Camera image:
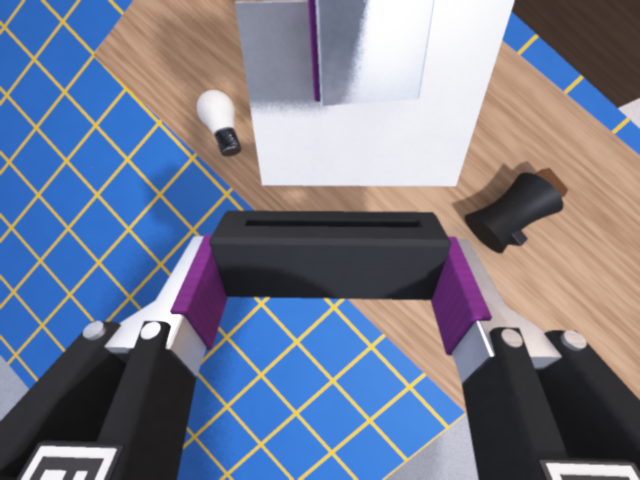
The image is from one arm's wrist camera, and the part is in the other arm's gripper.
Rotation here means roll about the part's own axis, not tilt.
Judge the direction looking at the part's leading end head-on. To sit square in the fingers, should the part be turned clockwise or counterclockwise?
clockwise
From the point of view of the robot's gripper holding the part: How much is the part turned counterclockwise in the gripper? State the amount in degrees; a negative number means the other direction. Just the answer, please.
-4
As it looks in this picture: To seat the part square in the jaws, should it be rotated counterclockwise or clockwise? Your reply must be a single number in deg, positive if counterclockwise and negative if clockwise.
4
